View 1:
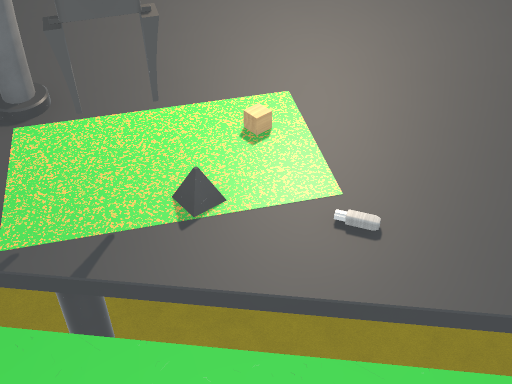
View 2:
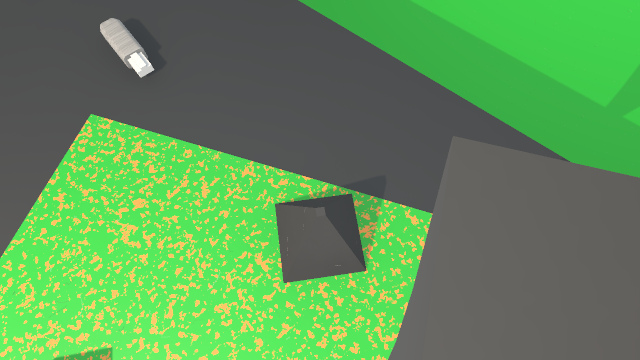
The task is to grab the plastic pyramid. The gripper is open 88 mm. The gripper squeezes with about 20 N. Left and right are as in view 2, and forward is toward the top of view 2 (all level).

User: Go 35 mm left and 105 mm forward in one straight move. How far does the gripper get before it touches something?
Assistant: All the way
